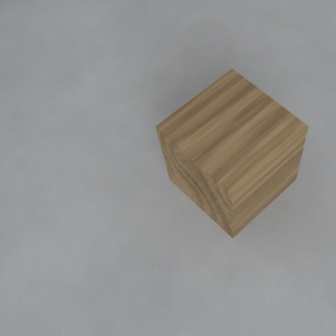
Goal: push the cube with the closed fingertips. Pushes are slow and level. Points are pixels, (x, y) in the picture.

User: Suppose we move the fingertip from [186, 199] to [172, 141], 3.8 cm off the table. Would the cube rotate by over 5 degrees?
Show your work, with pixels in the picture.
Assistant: In the picture, it goes mostly up.
The center of mass is at [232, 155]. Projected to the push's height, it's at [232, 132].
The push's line passes left of the center of mass.
Pushing up, left of the center of mass, turns it clockwise.
Answer: Yes
